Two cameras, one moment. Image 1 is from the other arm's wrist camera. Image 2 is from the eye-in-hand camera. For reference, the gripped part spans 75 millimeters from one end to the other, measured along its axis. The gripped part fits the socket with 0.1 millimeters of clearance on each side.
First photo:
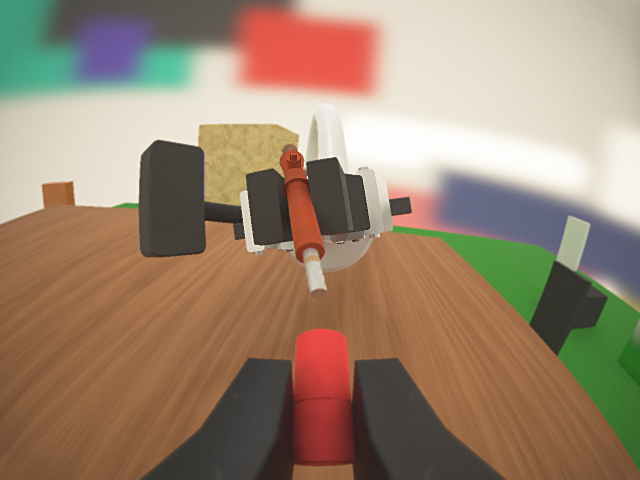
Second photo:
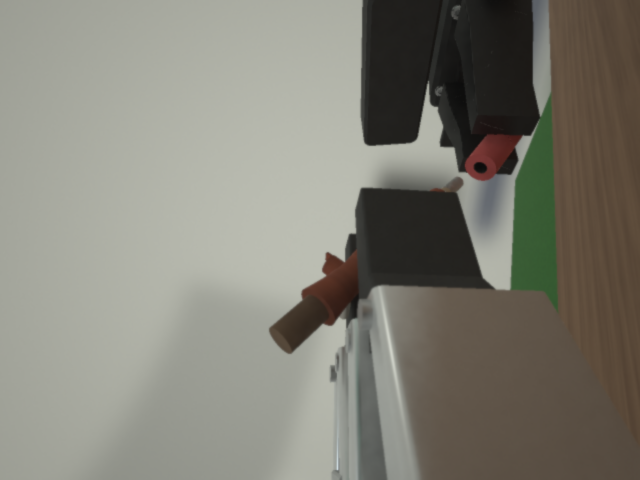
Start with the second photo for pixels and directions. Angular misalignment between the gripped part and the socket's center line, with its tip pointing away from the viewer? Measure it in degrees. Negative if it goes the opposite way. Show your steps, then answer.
Tip at (458, 182)
50 mm back along its center line: (359, 270)
If it were straight, that would be at (367, 295)
The difference has a component of 11.9 px toward the viewer
At about 1.76 px/mm, that's 11.9 / 1.76 = 6.8 mm
Its tail end leans asin(6.8 / 50) = 8° that way, so its tip points away from the viewer
Answer: 8
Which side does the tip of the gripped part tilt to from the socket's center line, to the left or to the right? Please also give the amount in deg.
6 degrees right
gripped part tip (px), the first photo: (318, 293)
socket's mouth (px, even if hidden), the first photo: (321, 342)
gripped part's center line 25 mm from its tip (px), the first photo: (303, 221)
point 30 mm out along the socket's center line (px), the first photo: (319, 245)
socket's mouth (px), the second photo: (480, 167)
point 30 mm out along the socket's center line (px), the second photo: (435, 225)
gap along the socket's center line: 10.6 mm
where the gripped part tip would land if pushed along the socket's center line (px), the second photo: (472, 163)
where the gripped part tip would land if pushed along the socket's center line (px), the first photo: (319, 335)
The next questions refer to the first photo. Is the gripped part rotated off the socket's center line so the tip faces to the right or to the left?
right
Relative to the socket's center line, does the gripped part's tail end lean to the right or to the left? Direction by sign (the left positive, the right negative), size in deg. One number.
9
